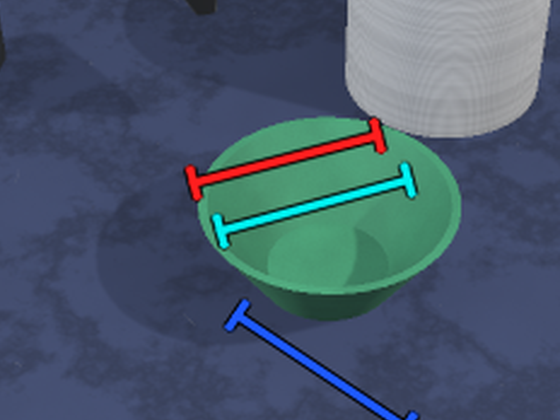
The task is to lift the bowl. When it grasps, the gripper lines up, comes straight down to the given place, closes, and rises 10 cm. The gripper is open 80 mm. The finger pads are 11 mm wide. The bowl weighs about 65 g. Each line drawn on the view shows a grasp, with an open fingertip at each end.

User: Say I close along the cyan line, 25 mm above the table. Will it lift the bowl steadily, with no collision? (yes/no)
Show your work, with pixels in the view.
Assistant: Open fingertips: (220, 231) and (408, 180)
Way in: a finger hits the bowl at (204, 202).
Answer: no
